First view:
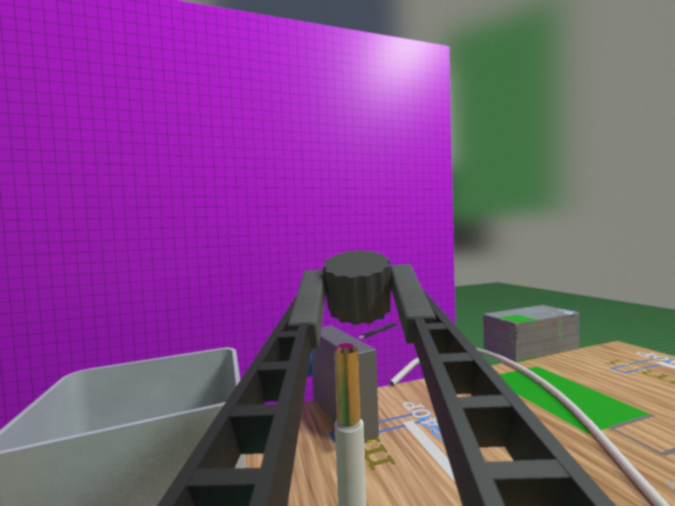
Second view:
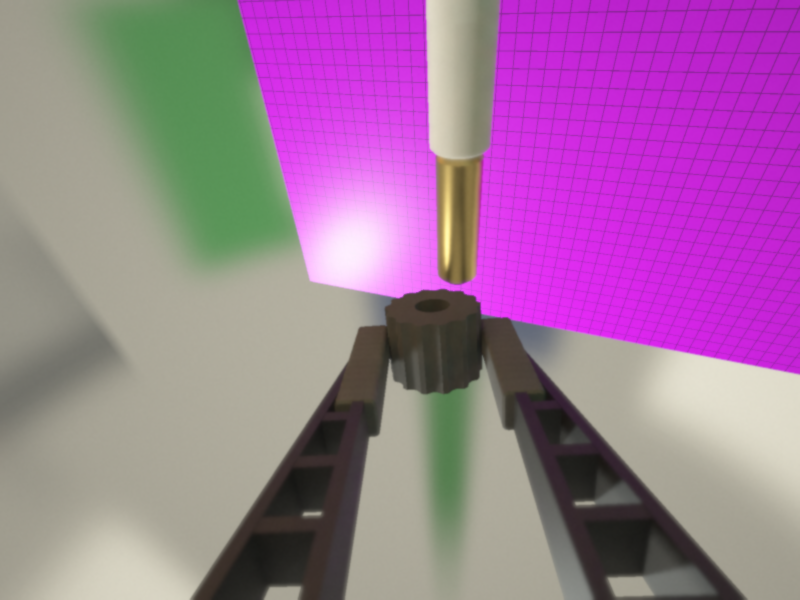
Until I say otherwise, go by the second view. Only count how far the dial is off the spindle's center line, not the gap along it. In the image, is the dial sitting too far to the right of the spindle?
No
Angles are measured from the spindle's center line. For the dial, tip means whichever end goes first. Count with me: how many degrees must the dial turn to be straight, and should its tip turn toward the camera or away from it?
19 degrees, toward the camera.
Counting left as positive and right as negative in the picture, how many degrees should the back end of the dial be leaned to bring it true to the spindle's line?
3°
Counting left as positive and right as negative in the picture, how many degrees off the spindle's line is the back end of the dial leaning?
-3°
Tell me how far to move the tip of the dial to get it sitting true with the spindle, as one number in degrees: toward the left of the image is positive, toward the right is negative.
-3°
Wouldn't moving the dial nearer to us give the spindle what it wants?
Yes
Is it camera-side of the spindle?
No.
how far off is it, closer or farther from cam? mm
farther, 5 mm
